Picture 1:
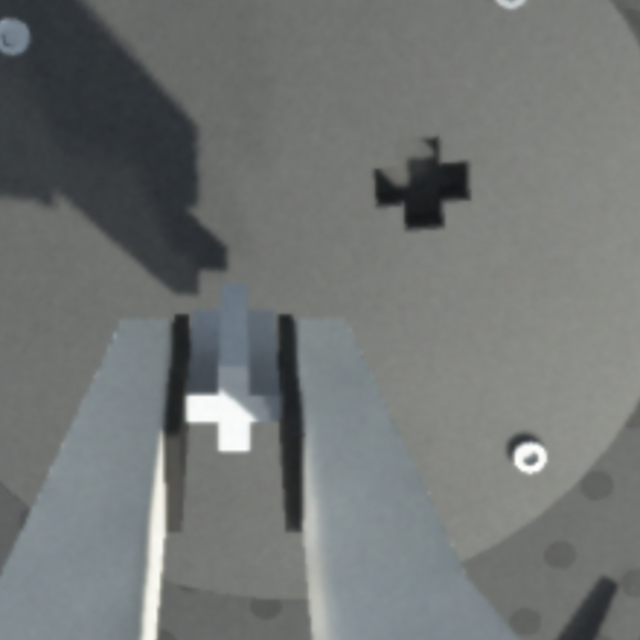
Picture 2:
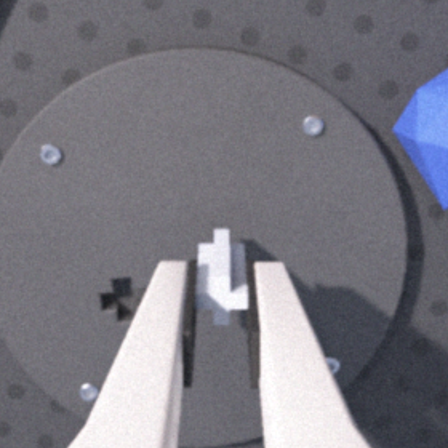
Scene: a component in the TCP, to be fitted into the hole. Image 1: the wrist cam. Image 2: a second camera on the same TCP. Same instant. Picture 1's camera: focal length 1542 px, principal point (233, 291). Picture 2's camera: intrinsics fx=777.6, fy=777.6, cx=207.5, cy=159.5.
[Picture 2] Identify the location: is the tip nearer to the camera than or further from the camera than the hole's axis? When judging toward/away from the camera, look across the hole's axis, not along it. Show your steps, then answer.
Picture 2: tip at (221, 250), hole at (124, 300)
Picture 1: tip at (233, 322), hole at (421, 183)
Let g be the gap along the axis, d the offset away from picture 2's camera, and s the offset to the right in picture 2
s ≈ 21.2 mm
In picture 2 it looks -13.5 mm out along the axis: 0.43 g + 0.89 d - 0.12 s = -13.5
In picture 1 it looks 11.0 mm out along the axis: 0.28 g - 0.92 d - 0.28 s = 11.0
Solving: g = 7.7 mm, d = -16.1 mm
Answer: Nearer

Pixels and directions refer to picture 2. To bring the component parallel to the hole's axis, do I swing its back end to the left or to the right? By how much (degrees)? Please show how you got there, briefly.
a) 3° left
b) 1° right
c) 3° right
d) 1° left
Tip at (221, 250)
20 mm back along its center line: (221, 289)
If it were straight, that would be at (226, 289)
The difference has a component of 5.4 px to the left
At about 5.22 px/mm, that's 5.4 / 5.22 = 1.0 mm
Its back end leans asin(1.0 / 20) = 3° that way, so its tip points to the right
Answer: c

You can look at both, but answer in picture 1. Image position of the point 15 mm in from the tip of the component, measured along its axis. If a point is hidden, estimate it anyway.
(233, 371)

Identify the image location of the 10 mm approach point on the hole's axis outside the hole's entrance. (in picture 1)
(426, 208)

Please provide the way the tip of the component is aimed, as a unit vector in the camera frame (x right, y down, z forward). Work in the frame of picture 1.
[0.00, -0.34, 0.94]

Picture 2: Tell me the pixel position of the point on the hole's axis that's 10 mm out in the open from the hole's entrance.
(121, 320)

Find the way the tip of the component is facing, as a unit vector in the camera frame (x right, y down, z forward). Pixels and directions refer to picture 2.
[0.02, -0.26, 0.96]

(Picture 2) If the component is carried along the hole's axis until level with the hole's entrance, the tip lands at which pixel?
(219, 237)

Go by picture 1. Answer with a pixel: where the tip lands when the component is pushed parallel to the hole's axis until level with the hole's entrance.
(237, 299)
